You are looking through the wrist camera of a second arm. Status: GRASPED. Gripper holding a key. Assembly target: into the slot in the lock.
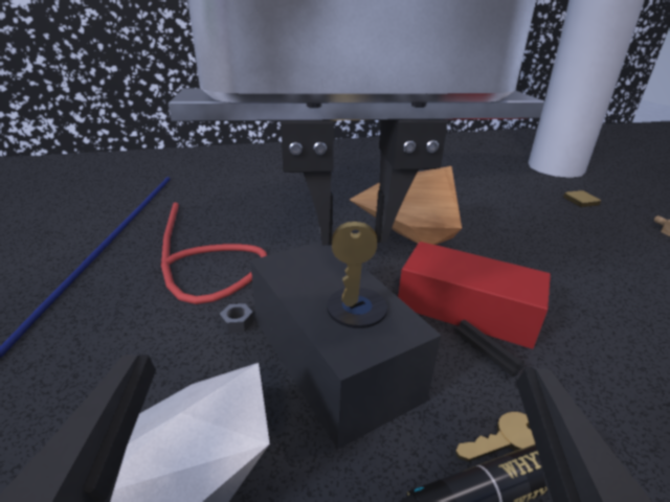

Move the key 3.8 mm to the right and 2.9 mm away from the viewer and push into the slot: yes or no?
No. Twist the key 29.9° anticlockwise, as seen from its tail end. Then make that move, and guide it straight in.
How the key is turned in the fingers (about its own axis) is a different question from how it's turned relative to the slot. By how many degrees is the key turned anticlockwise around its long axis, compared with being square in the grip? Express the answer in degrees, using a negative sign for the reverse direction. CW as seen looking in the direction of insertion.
-6.7
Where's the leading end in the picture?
(348, 304)
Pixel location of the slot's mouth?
(357, 304)
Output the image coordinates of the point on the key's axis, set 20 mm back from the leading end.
(352, 269)
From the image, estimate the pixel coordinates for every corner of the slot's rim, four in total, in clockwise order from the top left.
(348, 306), (362, 300), (366, 303), (351, 309)
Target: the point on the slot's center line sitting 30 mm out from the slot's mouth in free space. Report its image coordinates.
(360, 249)
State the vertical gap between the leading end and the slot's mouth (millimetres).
2.2
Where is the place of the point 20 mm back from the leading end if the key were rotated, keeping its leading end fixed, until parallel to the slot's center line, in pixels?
(350, 268)
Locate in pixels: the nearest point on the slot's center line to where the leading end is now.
(357, 301)
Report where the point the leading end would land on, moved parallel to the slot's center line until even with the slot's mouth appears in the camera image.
(348, 308)
